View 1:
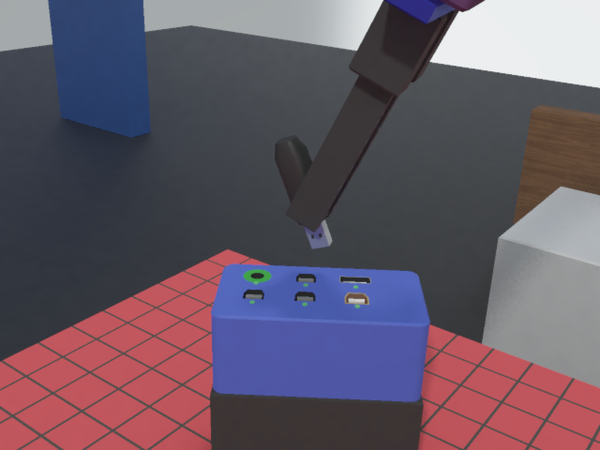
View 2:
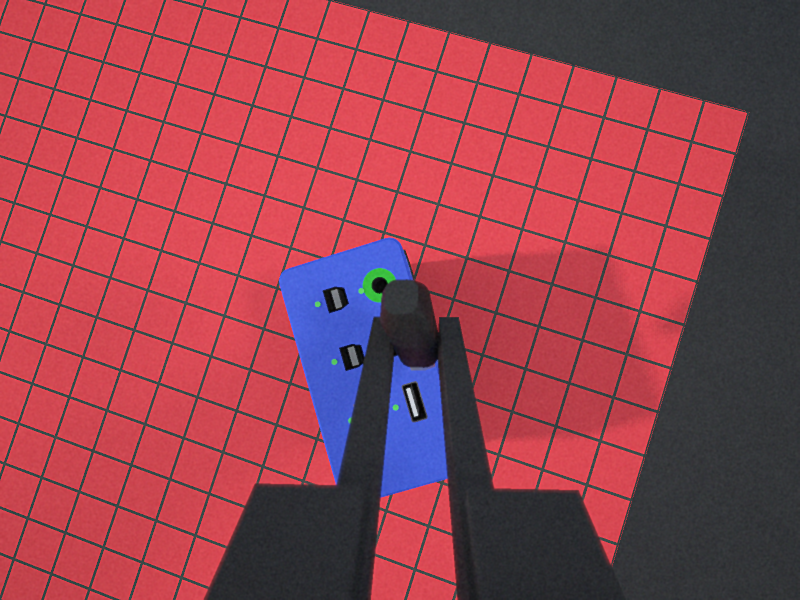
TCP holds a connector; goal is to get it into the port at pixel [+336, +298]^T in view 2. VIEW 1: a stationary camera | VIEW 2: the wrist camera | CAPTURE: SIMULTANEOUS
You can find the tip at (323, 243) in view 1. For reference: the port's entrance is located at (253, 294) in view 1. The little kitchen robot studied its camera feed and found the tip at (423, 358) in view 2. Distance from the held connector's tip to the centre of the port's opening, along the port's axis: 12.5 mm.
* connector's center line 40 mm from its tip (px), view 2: (406, 309)
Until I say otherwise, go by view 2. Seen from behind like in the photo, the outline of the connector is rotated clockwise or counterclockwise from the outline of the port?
clockwise
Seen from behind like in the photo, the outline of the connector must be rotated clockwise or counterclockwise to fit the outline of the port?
counterclockwise
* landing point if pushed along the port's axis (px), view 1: (322, 270)
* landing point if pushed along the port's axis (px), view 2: (424, 355)
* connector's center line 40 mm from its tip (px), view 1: (292, 157)
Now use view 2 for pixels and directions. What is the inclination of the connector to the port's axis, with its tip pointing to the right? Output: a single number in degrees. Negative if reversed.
4.7
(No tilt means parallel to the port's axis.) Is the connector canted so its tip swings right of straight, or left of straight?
Right
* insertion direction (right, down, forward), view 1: [-0.03, 0.91, 0.40]
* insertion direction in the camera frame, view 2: [0.07, 0.05, 1.00]
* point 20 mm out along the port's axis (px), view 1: (254, 249)
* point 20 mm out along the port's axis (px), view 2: (322, 294)
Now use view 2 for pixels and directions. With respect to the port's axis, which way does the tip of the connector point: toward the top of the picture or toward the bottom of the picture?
down
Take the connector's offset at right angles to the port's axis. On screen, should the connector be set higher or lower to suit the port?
higher
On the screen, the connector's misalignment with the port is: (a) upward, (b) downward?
(b) downward
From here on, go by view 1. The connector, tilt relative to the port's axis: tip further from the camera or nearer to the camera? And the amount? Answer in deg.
nearer, 2.0°
